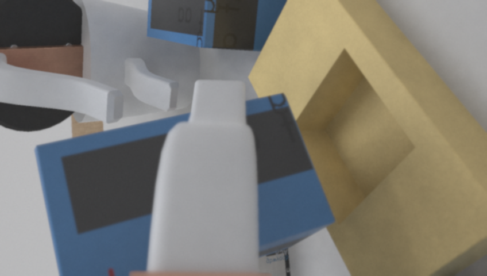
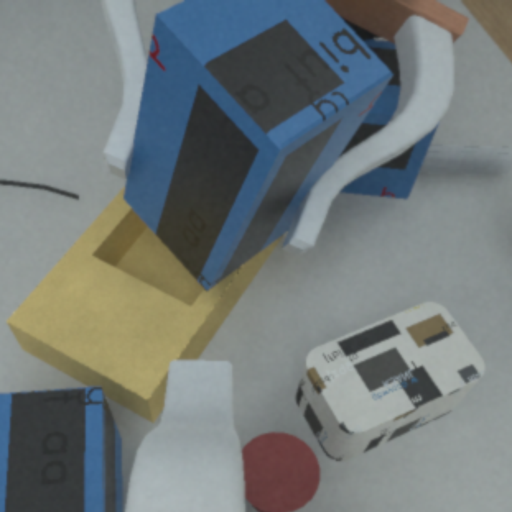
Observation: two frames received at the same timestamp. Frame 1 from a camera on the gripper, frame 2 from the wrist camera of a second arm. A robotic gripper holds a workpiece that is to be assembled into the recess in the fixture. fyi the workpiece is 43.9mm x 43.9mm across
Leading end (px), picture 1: [288, 175]
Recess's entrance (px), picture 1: [341, 138]
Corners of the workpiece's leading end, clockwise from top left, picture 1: [285, 95], [335, 219], [291, 244], [255, 143]
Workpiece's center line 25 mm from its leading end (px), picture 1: [222, 194]
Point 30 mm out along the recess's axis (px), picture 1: [272, 141]
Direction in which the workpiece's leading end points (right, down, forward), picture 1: [0.92, -0.22, 0.31]
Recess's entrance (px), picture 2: [172, 239]
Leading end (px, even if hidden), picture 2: [209, 215]
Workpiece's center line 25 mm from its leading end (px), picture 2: [227, 172]
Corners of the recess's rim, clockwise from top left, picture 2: [155, 179], [250, 224], [191, 306], [91, 255]
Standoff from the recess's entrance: 18 mm
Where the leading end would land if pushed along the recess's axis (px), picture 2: [209, 247]
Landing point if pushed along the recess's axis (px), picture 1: [327, 171]
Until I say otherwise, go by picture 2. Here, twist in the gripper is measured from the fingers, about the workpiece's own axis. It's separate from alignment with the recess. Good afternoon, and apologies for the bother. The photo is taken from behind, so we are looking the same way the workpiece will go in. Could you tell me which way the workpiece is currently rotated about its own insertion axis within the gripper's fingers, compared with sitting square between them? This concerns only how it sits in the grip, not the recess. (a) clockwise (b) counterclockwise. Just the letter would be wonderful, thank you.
a
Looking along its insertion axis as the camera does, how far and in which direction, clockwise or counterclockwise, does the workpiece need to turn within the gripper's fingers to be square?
It needs to turn 29° counterclockwise in the fingers.
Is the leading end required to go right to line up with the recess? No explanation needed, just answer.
No
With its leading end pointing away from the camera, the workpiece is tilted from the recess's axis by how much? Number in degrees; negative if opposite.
9
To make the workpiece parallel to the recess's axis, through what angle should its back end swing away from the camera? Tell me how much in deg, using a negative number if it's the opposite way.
9
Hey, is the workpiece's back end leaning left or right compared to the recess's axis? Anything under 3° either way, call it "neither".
Right
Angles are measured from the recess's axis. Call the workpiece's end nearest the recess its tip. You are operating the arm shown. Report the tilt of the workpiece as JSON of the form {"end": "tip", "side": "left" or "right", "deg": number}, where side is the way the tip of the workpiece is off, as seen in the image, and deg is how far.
{"end": "tip", "side": "left", "deg": 13}
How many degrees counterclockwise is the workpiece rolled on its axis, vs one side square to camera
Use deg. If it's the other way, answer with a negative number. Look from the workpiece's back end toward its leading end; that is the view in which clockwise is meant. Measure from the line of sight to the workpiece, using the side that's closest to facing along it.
-28
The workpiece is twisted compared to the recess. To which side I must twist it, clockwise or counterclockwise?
Counterclockwise
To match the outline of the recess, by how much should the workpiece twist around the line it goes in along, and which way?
Anticlockwise, 15°.
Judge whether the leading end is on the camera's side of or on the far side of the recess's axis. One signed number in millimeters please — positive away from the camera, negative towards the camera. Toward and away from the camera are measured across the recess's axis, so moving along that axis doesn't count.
-4
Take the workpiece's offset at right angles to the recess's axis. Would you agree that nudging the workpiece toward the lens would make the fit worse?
Yes
